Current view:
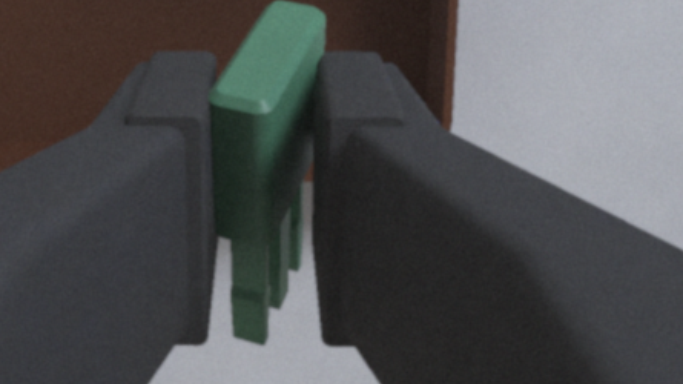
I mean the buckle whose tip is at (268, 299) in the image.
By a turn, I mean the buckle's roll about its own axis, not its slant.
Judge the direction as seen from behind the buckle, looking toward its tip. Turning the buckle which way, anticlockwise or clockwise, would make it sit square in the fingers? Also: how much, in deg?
Anticlockwise, 20°
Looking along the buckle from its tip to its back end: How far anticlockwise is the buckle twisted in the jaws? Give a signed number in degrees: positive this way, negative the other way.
20
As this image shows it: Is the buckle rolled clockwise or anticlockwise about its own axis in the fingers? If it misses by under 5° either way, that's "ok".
Clockwise
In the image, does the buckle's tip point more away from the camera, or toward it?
Away
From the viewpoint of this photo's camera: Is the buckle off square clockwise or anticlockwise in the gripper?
Clockwise
